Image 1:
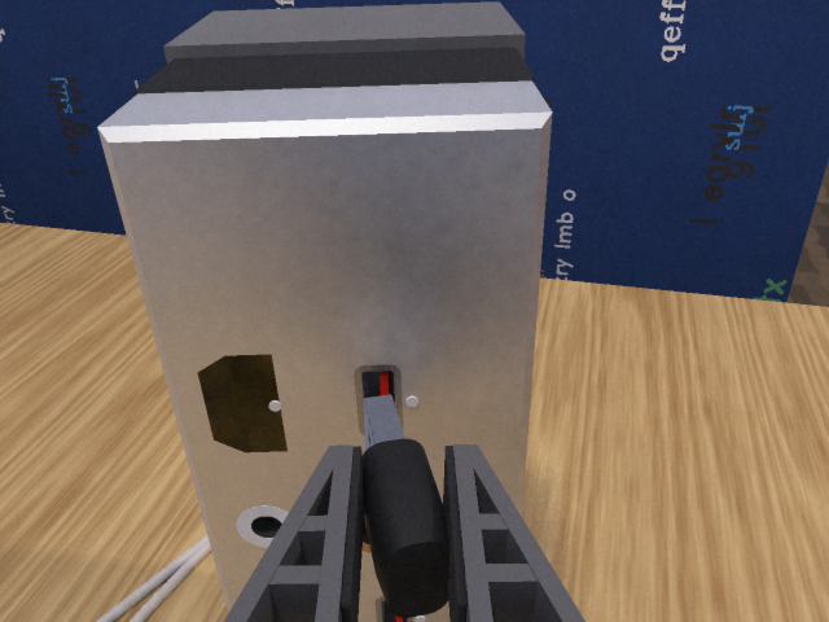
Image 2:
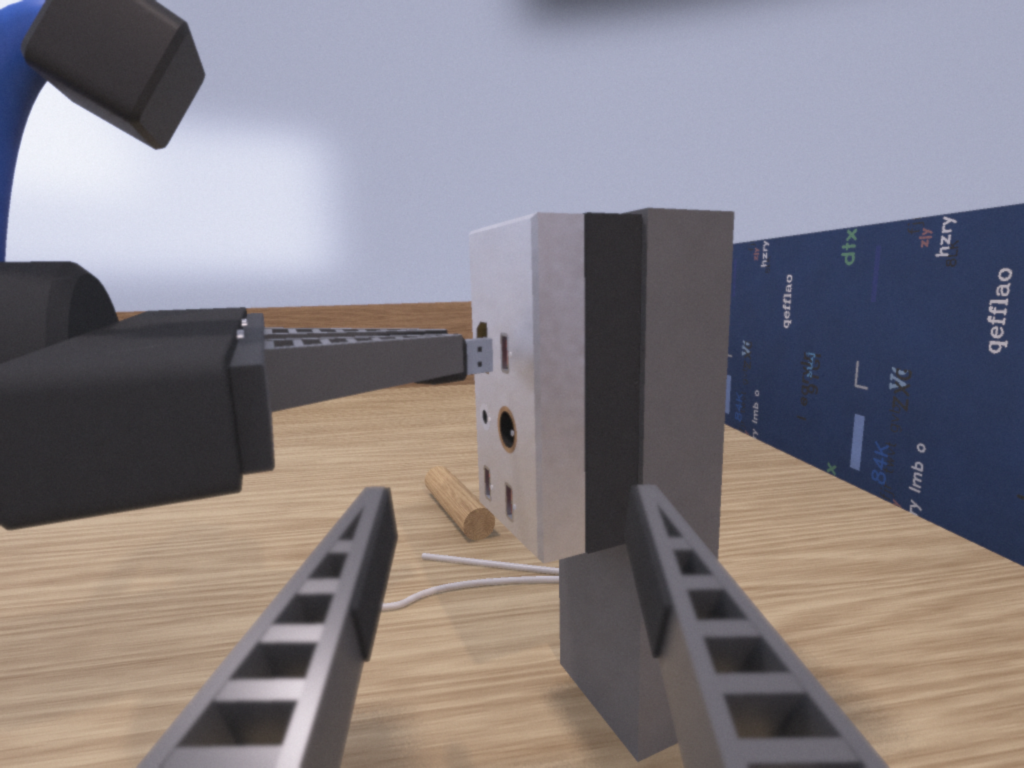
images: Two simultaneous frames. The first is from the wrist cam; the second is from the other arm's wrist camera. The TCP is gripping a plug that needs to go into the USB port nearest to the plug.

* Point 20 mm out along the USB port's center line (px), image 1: (375, 492)

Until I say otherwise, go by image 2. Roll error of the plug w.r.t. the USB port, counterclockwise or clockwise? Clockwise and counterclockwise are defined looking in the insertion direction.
Clockwise
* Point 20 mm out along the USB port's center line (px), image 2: (452, 357)
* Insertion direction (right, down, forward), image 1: [-0.02, -0.53, 0.85]
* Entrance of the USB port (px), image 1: (379, 401)
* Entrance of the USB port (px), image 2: (504, 353)
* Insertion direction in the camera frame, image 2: [0.91, -0.10, 0.41]
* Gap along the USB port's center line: 6 mm
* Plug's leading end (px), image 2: (489, 354)
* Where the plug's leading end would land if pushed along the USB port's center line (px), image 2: (504, 353)
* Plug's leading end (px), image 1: (378, 425)

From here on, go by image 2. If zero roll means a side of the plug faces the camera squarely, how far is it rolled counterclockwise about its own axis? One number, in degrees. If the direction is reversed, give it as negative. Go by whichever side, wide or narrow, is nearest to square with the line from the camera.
-11

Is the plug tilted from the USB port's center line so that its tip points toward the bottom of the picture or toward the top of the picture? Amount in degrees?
Up, 1°
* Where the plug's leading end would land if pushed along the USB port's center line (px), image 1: (379, 401)
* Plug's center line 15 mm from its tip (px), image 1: (396, 494)

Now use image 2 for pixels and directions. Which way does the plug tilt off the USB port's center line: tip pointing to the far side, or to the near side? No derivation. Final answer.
Far side

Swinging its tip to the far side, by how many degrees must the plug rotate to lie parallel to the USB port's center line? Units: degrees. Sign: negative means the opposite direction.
-11
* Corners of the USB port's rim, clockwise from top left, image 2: (501, 335), (506, 336), (507, 371), (502, 369)
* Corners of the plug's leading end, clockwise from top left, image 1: (362, 397), (391, 393), (392, 452), (365, 456)
